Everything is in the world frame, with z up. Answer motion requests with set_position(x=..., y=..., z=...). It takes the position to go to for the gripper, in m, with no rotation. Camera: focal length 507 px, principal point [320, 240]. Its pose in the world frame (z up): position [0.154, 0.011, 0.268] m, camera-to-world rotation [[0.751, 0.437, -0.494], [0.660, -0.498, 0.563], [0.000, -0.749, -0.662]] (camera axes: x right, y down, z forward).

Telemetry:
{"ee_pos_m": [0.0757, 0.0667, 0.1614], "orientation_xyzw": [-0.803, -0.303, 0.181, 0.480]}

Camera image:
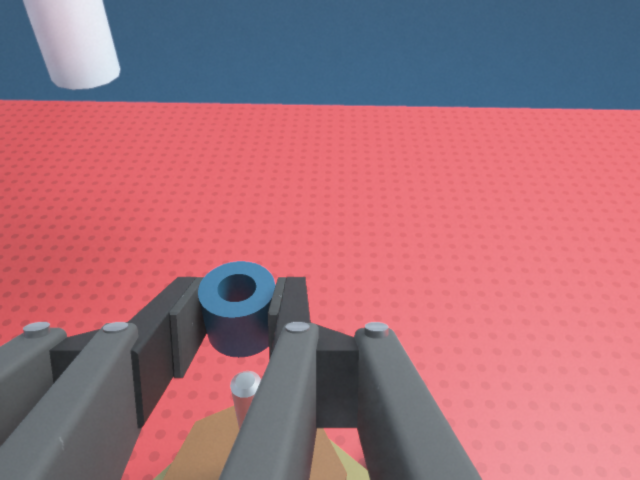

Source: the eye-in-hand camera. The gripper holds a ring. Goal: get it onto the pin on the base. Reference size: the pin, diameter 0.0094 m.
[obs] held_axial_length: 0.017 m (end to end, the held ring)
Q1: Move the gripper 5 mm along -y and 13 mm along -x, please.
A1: set_position(x=0.0627, y=0.0617, z=0.1614)
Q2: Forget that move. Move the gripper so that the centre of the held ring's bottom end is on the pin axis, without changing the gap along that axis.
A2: set_position(x=0.0771, y=0.0634, z=0.1614)
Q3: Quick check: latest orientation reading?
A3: [-0.803, -0.303, 0.181, 0.480]
